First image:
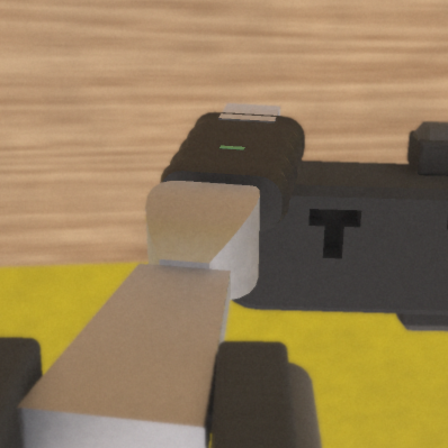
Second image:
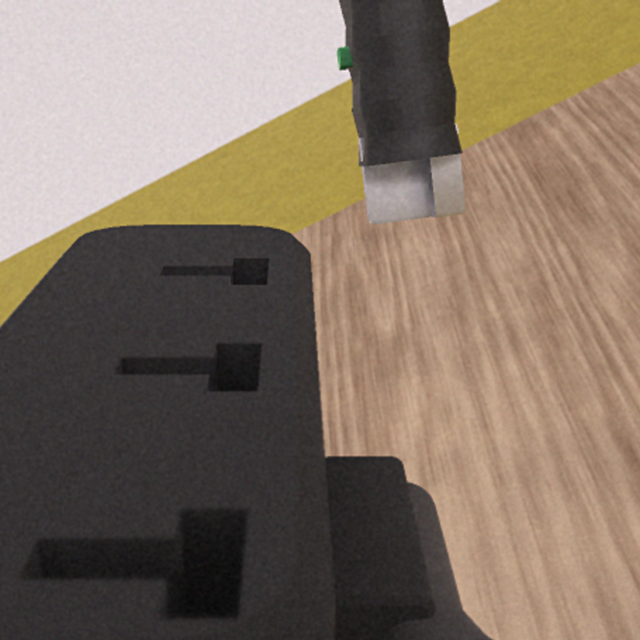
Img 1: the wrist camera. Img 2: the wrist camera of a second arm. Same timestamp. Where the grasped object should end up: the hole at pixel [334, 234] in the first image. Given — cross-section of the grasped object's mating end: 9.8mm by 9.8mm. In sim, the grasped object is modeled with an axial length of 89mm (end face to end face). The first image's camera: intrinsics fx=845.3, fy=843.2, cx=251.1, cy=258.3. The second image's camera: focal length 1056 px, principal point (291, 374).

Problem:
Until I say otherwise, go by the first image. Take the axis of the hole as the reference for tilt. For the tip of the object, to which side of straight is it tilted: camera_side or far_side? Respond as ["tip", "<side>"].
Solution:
["tip", "camera_side"]

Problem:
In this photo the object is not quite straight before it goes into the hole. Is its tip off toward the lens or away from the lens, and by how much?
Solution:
Toward the lens, 5°

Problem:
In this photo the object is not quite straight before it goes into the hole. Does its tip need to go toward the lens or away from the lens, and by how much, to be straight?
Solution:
Away from the lens, 5°

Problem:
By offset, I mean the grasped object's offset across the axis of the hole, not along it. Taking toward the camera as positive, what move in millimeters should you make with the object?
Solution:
-24.0 mm

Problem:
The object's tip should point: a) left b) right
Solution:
a

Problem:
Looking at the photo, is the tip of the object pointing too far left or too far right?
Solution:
It's pointing too far right.

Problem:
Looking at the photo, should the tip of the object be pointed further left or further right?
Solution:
It should be pointed further left.

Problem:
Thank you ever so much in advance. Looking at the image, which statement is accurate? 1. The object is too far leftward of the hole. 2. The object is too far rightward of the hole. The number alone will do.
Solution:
1

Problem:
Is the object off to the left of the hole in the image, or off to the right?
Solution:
It's off to the left.

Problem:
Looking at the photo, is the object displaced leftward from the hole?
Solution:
Yes
